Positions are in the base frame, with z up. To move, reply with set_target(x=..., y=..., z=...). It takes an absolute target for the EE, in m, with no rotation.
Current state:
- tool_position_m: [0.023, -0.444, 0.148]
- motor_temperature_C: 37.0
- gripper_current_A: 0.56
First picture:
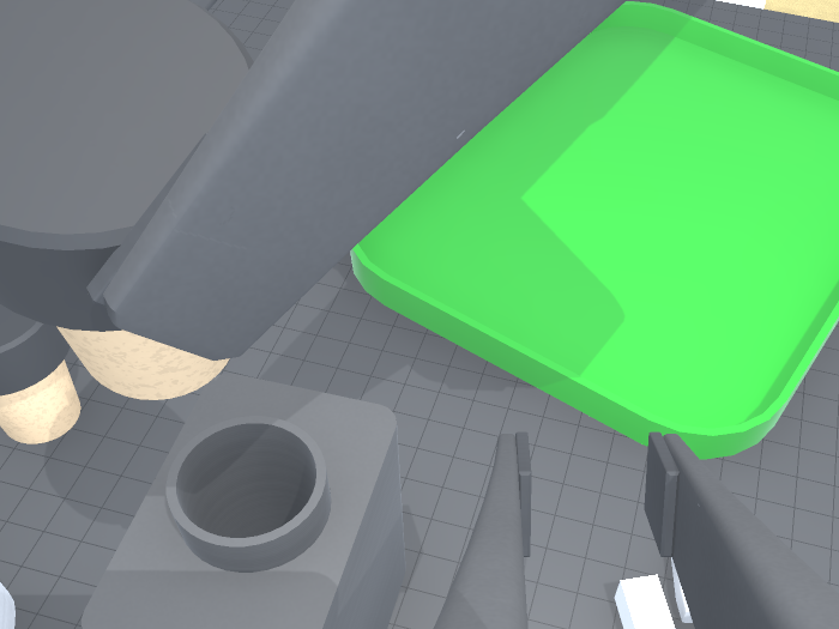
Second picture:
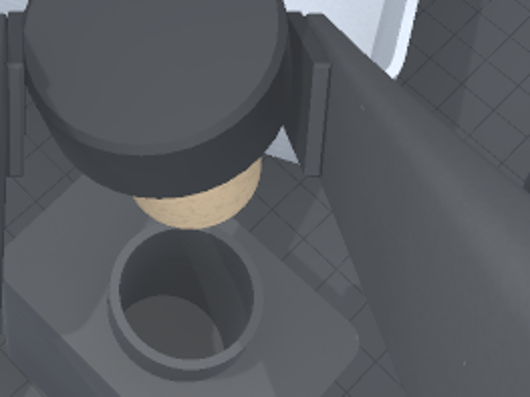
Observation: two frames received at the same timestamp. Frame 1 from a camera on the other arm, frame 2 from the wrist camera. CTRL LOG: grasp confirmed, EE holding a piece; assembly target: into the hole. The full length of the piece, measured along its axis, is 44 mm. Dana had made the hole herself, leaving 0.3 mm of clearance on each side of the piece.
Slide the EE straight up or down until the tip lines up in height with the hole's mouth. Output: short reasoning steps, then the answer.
Now at [0.023, -0.444, 0.148]
Move by [0.000, 0.000, -0.046]
x: 0.023 + 0.000 = 0.023
y: -0.444 + 0.000 = -0.444
z: 0.148 - 0.046 = 0.102
Answer: set_target(x=0.023, y=-0.444, z=0.102)
